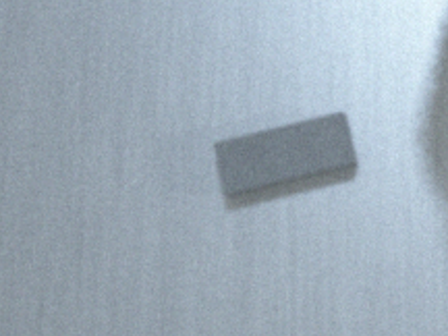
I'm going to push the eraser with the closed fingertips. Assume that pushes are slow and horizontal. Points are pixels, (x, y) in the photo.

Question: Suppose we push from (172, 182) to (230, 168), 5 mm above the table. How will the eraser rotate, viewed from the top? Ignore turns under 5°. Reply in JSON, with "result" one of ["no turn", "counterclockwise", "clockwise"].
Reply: {"result": "no turn"}
